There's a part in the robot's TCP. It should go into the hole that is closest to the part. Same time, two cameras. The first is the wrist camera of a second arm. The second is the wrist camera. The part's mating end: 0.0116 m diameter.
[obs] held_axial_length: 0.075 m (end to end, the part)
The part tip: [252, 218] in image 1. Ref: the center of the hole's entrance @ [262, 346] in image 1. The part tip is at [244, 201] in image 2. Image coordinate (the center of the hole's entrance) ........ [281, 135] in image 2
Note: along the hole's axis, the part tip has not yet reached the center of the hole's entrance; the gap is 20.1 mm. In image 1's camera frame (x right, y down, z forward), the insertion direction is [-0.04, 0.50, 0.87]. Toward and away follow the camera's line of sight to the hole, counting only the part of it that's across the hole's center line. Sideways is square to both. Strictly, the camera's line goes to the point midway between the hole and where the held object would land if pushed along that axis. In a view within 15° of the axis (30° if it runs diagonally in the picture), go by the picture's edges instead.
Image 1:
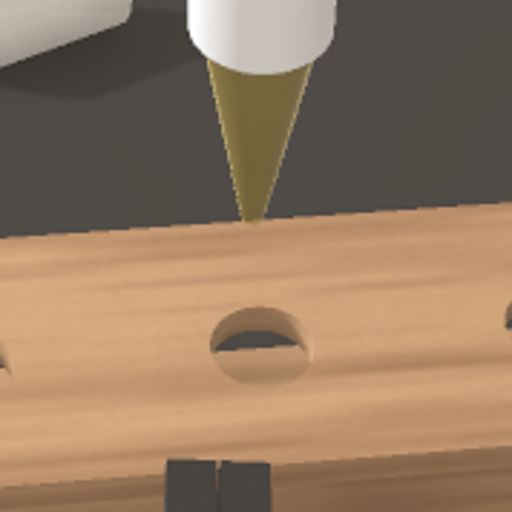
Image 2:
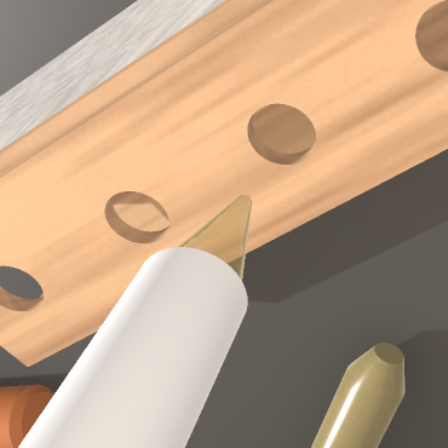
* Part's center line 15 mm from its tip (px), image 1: [257, 103]
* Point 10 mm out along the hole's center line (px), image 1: [267, 286]
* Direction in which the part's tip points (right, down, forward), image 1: [-0.02, 0.56, 0.82]
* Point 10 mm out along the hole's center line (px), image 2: [271, 164]
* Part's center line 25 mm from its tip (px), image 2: [190, 297]
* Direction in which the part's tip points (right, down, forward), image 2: [0.08, -0.54, 0.84]
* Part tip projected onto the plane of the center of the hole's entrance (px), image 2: [269, 138]
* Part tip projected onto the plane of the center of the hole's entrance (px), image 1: [242, 343]
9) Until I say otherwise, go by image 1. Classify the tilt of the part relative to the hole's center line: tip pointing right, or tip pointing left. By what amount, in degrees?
2° right
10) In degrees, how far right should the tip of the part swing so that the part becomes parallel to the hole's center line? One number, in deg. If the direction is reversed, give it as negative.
-2
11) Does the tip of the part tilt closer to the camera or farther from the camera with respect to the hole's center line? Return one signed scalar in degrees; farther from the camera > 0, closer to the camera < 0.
-4
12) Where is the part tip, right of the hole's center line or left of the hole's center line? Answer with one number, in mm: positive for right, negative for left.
-2
